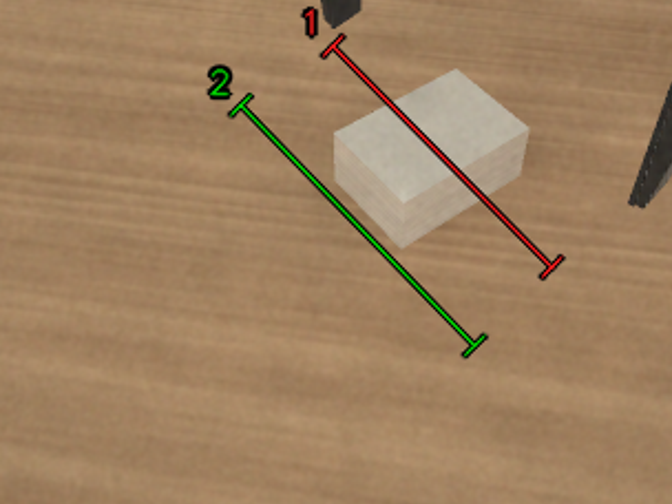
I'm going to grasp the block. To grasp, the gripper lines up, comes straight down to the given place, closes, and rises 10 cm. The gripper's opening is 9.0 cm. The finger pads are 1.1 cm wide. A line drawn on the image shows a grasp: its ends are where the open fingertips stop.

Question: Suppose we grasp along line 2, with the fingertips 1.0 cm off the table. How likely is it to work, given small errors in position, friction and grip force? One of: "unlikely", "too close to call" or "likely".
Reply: unlikely
